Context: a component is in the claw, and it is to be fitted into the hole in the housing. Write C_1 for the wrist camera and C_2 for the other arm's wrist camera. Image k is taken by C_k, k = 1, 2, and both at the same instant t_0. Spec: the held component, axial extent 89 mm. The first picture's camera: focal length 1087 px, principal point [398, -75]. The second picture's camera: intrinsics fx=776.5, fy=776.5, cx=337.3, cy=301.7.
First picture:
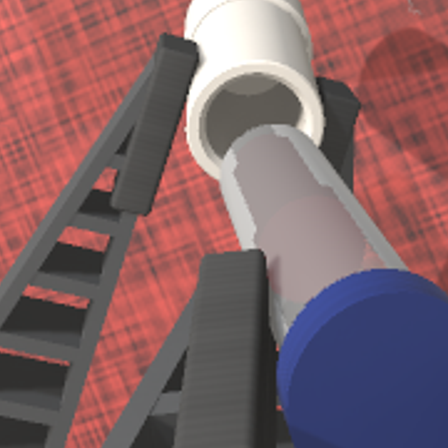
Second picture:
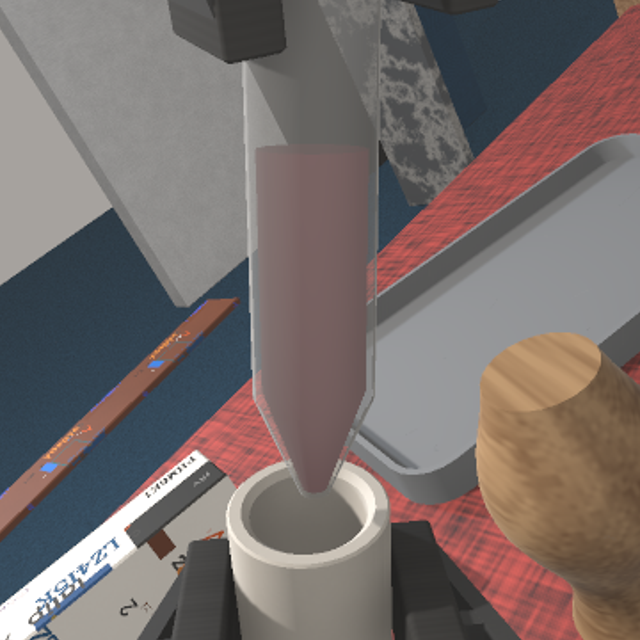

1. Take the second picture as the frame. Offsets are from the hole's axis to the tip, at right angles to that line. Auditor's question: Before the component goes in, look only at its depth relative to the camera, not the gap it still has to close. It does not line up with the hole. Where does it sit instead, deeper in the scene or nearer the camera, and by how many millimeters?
Nearer the camera, 2 mm

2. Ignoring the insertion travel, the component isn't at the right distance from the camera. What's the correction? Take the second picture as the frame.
Move it farther from the camera.

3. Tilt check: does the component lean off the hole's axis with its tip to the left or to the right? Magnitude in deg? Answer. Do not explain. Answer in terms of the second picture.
Left, 3°

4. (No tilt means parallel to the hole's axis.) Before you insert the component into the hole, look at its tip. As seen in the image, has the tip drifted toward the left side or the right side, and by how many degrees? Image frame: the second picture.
The left side, 3 degrees

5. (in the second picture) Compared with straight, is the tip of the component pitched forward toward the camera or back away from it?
The tip is pitched forward toward the camera.

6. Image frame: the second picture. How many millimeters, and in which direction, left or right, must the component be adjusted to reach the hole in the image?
1 mm, left

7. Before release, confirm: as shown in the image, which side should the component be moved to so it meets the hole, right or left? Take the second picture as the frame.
Left

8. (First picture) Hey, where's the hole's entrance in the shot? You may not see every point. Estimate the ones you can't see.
[256, 126]

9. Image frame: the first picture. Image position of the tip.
[258, 150]

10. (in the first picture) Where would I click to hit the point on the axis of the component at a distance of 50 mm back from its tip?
[313, 251]

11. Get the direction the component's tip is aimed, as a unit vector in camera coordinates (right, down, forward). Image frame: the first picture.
[-0.27, -0.07, 0.96]

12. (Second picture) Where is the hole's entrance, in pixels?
[308, 505]

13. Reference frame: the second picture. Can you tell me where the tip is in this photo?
[314, 491]

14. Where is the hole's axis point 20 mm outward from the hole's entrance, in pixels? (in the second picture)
[300, 393]

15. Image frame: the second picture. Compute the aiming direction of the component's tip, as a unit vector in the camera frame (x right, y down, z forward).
[0.00, 0.96, 0.28]

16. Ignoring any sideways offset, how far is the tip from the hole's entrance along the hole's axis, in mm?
5 mm

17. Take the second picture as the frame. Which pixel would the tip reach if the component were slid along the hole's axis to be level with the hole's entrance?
[316, 515]

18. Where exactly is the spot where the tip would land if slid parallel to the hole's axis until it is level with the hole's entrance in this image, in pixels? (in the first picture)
[257, 140]

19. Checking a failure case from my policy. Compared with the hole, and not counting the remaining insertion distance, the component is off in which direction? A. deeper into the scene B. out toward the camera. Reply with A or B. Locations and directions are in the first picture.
A
